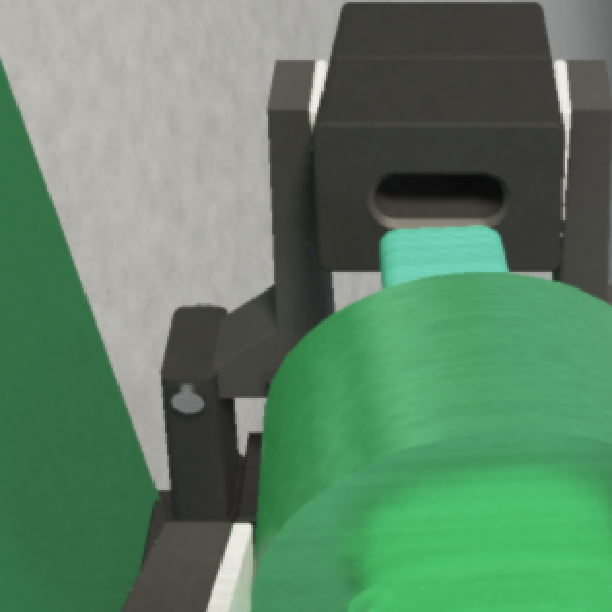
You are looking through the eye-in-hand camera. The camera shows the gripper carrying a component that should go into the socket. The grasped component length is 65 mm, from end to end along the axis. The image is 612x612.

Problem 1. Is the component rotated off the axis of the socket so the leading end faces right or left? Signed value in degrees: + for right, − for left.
-5.2
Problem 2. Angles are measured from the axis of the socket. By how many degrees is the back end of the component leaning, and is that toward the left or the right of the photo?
5.2°, toward the right.
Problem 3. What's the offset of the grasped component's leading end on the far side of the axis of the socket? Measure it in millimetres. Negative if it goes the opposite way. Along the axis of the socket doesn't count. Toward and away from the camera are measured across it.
0
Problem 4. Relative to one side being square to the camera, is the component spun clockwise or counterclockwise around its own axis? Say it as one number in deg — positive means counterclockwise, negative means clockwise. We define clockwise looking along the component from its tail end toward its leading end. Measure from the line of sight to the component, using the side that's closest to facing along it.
-7.9
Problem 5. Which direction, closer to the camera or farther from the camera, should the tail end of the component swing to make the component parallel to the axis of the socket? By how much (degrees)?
Closer, 0.1 deg
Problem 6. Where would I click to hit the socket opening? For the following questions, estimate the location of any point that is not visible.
(439, 200)
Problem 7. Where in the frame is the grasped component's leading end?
(439, 242)
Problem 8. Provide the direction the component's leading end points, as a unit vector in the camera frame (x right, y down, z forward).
[-0.09, -0.41, 0.91]
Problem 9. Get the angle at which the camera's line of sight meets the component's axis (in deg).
29.2 deg
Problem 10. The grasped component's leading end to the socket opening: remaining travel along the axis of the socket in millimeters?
10 mm
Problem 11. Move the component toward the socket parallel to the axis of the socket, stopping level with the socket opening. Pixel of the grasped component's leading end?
(440, 200)
